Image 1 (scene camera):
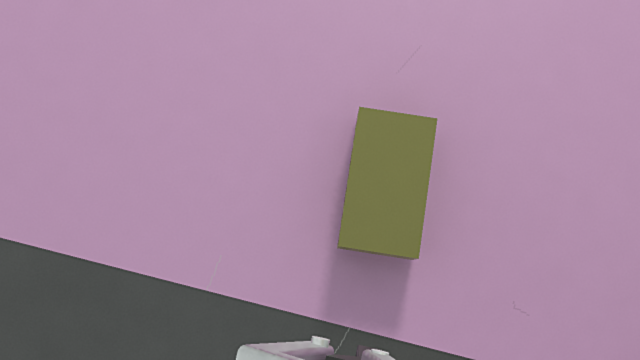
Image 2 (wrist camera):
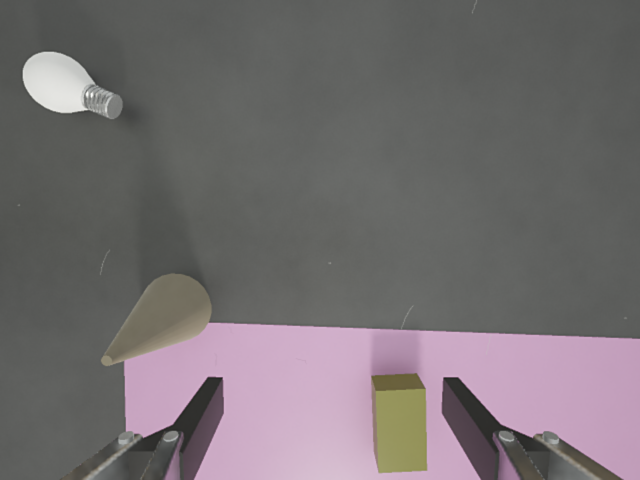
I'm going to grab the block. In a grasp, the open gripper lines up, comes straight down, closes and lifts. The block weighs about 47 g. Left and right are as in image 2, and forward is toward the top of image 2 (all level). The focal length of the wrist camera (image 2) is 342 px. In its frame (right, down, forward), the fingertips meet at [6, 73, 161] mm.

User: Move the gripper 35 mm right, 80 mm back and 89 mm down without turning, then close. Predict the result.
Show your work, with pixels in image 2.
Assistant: Open fingertips: [306, 428] and [442, 428]
Their height above the table: 13 mm
Way in: clear.
The fingers overlap it by 10 mm from their tips.
Width at the pads: 36 mm
Once gripped, the pads press on it head-on.
Weight: about 47 g
Center of mass: [398, 421], 5 mm horizontally from the middle of where it's gripped
The pads can hold that.
Answer: It's held firmly, and lifts cleanly.

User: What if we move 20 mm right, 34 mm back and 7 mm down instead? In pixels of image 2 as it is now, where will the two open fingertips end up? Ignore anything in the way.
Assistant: [269, 450] and [473, 450]

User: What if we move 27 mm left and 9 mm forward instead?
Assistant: [166, 377] and [386, 377]

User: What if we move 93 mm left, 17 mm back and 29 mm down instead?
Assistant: [72, 395] and [257, 395]

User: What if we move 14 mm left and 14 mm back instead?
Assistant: [194, 423] and [410, 423]

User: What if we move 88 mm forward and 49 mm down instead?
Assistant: [241, 205] and [417, 206]

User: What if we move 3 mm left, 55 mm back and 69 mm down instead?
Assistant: [248, 413] and [398, 413]

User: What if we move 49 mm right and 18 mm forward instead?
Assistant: [328, 359] and [548, 359]
